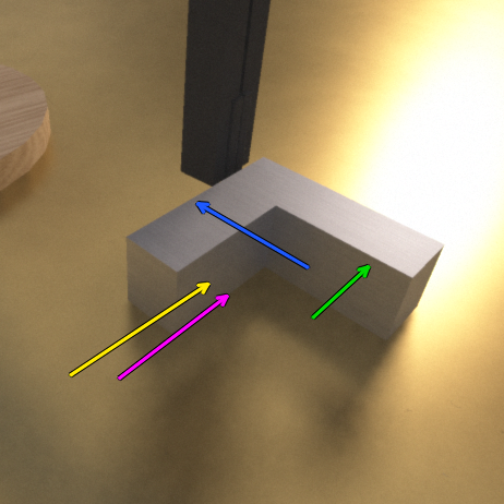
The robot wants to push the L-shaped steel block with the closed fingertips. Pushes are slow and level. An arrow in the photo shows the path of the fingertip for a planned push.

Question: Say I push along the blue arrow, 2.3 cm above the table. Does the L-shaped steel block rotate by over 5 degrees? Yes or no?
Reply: Yes
